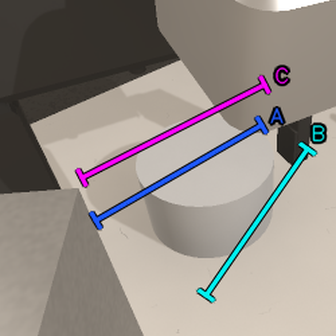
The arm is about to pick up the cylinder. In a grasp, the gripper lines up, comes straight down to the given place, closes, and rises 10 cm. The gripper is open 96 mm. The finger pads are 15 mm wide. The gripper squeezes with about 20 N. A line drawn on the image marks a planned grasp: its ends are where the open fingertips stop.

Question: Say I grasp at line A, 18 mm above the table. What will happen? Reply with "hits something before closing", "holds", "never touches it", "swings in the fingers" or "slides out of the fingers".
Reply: holds
